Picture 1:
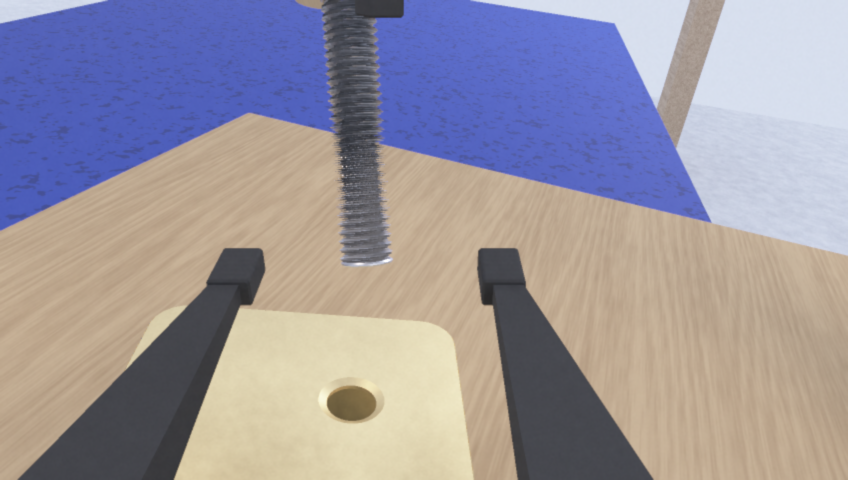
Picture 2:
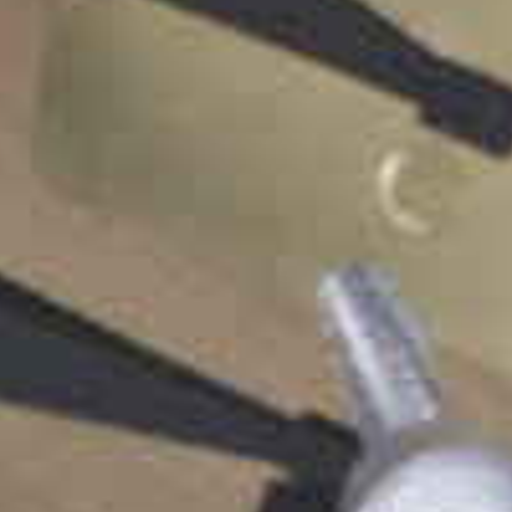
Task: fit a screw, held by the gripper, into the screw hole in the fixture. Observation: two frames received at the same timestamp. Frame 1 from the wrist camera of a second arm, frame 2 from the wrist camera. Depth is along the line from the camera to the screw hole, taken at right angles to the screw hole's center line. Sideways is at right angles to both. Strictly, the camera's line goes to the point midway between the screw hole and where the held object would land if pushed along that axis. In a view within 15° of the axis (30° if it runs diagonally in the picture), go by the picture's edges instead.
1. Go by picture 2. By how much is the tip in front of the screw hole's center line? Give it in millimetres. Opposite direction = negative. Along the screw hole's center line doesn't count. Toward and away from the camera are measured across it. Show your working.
Picture 2: tip at (353, 294), screw hole at (425, 189)
Picture 1: tip at (367, 263), screw hole at (351, 399)
Let g be the gap along the axis, d the offset away from picture 2's camera, and s the offset to the right in picture 2
s ≈ -0.8 mm
In picture 2 it looks 18.7 mm out along the axis: 0.44 g + 0.9 d = 18.7
In picture 1 it looks 29.5 mm out along the axis: 0.73 g - 0.14 d + 0.67 s = 29.5
Solving: g = 41.3 mm, d = 0.6 mm
Answer: -0.6
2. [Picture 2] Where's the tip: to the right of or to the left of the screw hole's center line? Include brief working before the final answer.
Tip at (353, 294), screw hole at (425, 189)
Gap along the axis ≈ 41.4 mm
Pushed straight in, it lands at (419, 190)
Its miss has a component of 4.6 px to the left
Scale that way ≈ 5.73 px/mm
Offset = 4.6 / 5.73 = 0.8 mm
Answer: Left
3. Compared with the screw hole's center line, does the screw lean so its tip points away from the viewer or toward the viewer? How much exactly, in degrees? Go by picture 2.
Away, 15°
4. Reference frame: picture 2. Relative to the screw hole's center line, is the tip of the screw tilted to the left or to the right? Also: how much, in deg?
Left, 21°
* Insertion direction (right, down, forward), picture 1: [-0.12, 0.87, 0.48]
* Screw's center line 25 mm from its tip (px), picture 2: (384, 371)
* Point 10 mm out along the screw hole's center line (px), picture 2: (411, 211)
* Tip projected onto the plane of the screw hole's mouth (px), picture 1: (353, 402)
